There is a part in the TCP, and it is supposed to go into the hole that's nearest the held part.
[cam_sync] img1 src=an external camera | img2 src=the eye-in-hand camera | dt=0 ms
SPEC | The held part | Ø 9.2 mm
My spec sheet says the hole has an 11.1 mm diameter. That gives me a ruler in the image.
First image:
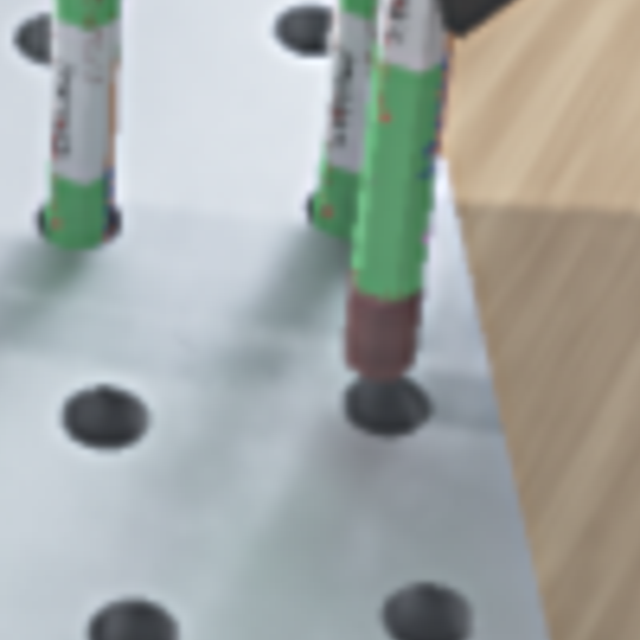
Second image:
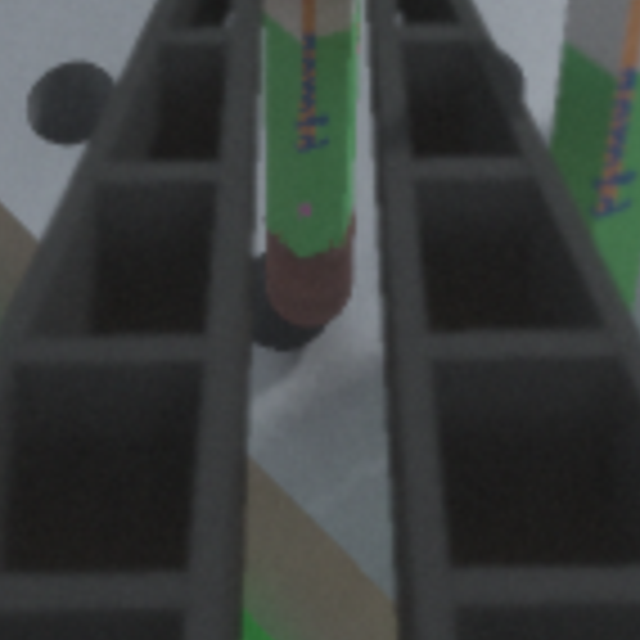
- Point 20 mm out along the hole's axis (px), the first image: [400, 288]
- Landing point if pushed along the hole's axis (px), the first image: [375, 387]
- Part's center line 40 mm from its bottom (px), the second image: [311, 62]

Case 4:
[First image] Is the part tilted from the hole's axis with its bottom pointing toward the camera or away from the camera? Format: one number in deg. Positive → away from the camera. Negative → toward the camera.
-1

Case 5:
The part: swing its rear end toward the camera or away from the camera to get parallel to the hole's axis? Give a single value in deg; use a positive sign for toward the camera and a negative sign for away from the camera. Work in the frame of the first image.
1
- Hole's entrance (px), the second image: [283, 298]
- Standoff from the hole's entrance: 4.8 mm
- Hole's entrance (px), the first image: [386, 404]

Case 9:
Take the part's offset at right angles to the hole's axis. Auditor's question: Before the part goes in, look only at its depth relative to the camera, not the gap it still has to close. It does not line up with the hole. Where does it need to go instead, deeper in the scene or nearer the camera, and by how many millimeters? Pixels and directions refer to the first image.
Nearer the camera, 2.7 mm

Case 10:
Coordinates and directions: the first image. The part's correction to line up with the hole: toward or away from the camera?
Toward

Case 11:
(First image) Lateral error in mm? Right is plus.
-1.6 mm
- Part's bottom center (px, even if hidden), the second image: [309, 286]
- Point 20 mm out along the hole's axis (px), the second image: [280, 193]
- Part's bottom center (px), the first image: [378, 360]
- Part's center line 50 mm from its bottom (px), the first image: [414, 44]
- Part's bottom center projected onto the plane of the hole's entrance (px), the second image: [309, 310]

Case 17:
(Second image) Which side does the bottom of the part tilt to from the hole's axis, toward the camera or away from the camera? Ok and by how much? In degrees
Away, 1°

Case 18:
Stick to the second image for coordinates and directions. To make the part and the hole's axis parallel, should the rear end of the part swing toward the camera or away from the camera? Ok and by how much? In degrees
Away, 1°
